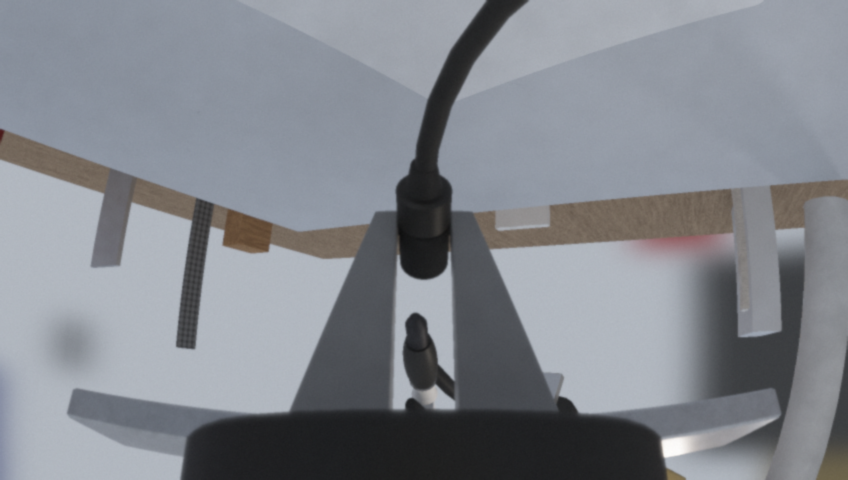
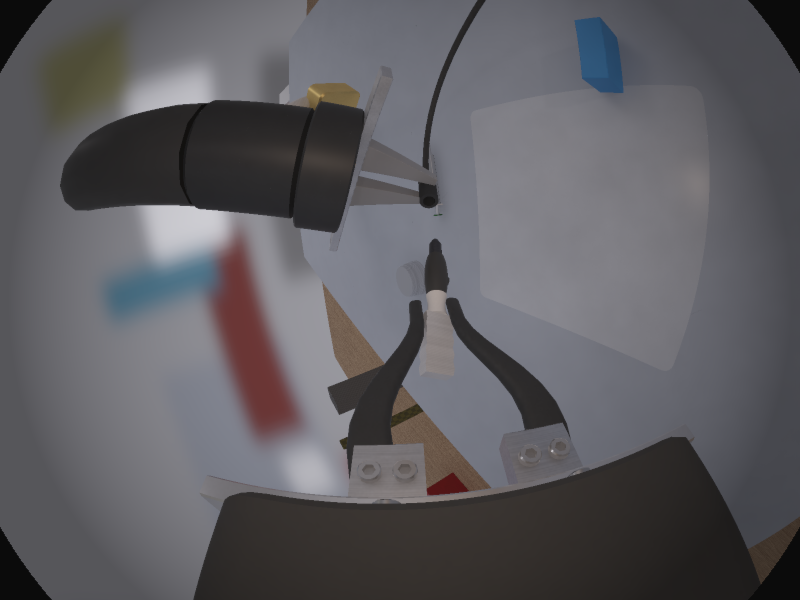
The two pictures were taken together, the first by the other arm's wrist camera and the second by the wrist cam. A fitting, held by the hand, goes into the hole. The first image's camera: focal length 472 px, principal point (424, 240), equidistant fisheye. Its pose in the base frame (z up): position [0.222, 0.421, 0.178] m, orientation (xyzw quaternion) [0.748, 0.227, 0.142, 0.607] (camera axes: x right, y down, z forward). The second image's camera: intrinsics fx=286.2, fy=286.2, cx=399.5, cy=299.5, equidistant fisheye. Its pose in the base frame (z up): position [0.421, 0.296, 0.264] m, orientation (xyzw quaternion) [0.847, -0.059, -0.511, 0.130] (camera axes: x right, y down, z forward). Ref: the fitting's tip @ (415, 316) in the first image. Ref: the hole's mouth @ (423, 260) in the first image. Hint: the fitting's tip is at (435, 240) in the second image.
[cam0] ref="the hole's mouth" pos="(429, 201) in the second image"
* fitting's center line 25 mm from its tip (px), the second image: (436, 274)
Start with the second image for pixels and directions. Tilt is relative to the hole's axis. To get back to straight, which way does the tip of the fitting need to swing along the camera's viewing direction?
Toward the camera
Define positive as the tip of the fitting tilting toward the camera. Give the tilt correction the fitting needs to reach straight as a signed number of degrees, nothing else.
5
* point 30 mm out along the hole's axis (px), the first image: (423, 323)
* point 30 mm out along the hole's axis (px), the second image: (432, 236)
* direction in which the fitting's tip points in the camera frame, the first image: [-0.06, -0.72, -0.70]
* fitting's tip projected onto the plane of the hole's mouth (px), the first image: (413, 251)
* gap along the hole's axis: 3.03 cm
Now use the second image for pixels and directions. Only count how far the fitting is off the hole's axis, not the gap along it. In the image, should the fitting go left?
Yes
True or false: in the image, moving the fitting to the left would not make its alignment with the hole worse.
True
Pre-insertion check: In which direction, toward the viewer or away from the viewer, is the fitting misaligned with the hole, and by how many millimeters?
Away from the viewer, 3.6 mm
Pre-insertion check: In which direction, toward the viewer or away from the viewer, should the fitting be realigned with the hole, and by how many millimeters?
Toward the viewer, 3.6 mm
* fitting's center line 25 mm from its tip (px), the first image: (420, 360)
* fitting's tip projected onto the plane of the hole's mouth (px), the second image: (431, 205)
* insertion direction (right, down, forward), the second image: [0.00, -0.86, 0.51]
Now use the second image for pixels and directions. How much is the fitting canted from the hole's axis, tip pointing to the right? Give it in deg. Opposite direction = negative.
3
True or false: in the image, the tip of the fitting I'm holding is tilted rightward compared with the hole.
True
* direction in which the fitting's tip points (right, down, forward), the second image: [0.06, -0.81, 0.58]
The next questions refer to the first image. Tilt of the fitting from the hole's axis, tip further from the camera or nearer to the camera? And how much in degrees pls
5° further
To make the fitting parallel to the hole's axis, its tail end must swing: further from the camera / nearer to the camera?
further
